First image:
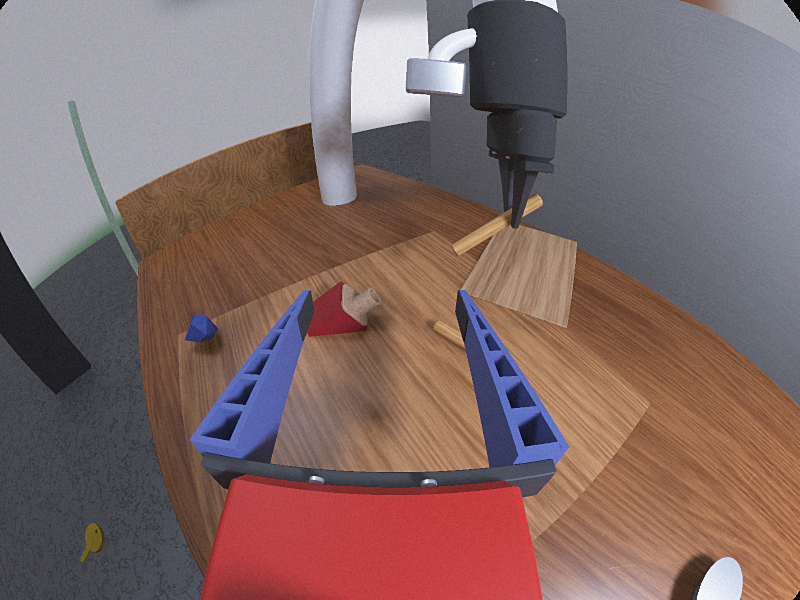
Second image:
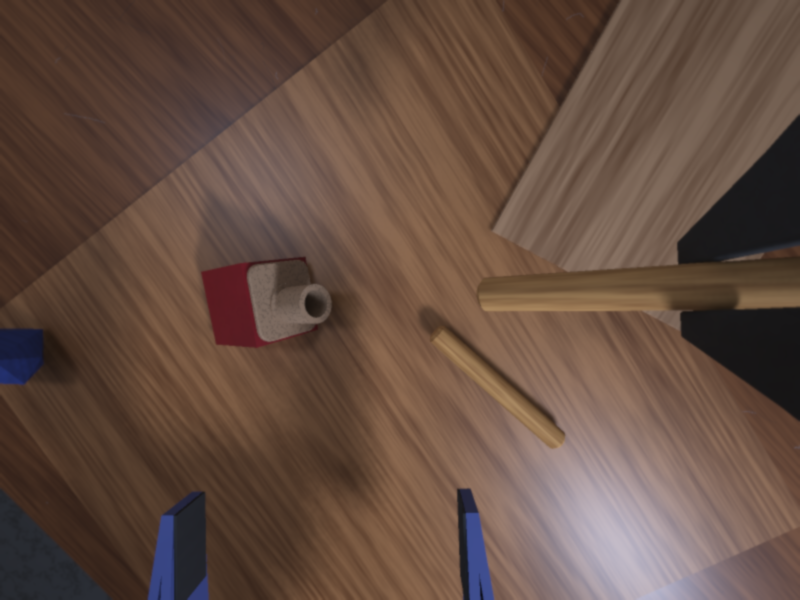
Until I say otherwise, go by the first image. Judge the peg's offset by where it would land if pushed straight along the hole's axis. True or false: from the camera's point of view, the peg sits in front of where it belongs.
False
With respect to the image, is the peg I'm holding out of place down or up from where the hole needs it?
down
